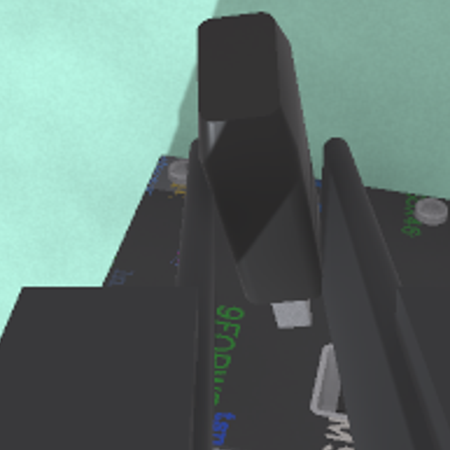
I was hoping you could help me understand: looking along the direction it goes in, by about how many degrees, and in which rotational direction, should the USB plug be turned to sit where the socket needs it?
12° clockwise

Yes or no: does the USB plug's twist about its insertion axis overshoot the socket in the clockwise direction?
No

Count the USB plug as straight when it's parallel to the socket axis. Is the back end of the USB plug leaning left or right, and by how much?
Left, 8°

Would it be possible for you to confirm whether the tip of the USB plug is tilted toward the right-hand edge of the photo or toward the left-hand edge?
It is tilted toward the right-hand edge.

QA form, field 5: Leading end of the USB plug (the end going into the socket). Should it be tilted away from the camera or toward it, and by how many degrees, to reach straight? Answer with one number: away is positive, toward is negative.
-23°

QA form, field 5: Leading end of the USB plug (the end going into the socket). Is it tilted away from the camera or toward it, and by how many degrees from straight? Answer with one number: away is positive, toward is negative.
23°

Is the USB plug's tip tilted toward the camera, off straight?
No.

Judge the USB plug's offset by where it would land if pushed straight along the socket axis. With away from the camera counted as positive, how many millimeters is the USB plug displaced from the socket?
4 mm

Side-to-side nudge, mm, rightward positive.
8 mm
